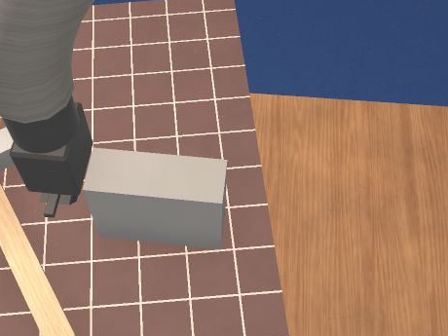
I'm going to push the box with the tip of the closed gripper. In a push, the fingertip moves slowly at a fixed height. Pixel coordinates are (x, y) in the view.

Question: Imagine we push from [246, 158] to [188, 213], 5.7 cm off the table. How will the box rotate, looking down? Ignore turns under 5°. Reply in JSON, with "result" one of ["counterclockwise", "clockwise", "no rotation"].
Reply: {"result": "clockwise"}
